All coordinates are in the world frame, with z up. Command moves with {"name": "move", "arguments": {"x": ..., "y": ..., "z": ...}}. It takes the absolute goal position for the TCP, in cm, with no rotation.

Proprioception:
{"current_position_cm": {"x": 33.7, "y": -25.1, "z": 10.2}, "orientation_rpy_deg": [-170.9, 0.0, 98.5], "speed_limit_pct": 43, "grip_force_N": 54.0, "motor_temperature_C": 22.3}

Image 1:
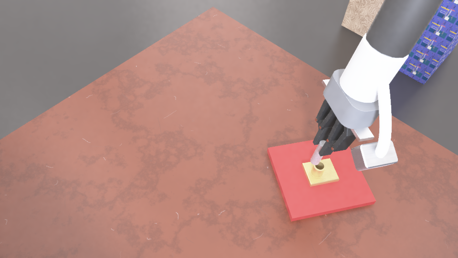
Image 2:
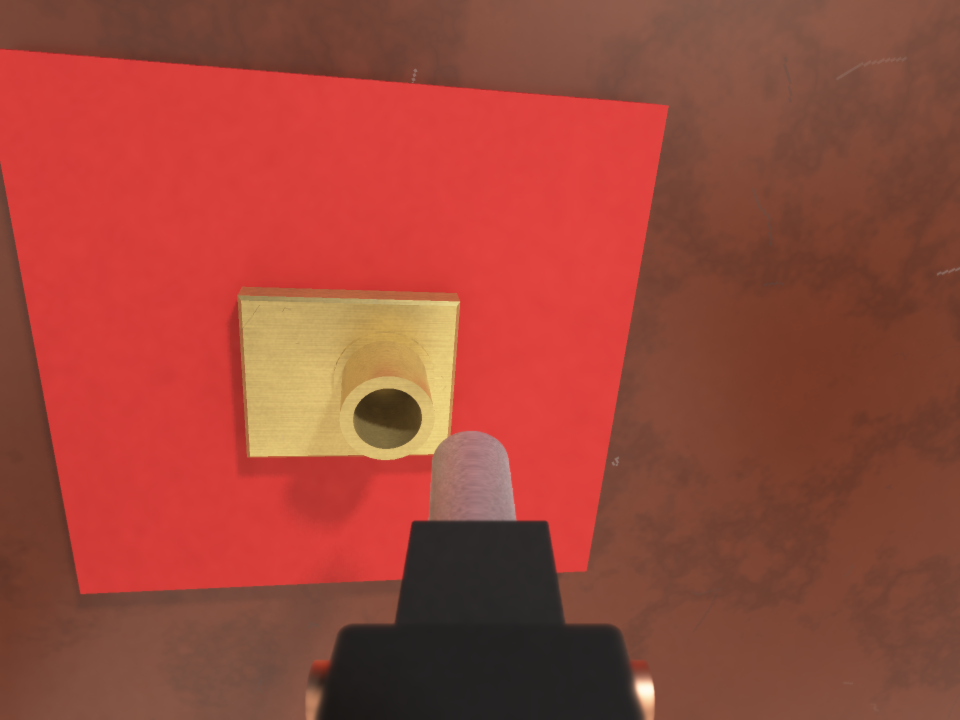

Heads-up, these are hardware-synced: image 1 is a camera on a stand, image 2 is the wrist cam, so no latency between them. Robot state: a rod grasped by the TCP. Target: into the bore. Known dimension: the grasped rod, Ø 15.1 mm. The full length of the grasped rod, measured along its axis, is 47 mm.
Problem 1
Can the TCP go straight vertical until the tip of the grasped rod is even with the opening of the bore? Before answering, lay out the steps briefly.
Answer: Now at {"x": 33.7, "y": -25.1, "z": 10.2}
Move by {"x": 0.0, "y": 0.0, "z": -2.3}
x: 33.7 + 0.0 = 33.7
y: -25.1 + 0.0 = -25.1
z: 10.2 - 2.3 = 7.9
Answer: {"name": "move", "arguments": {"x": 33.7, "y": -25.1, "z": 7.9}}
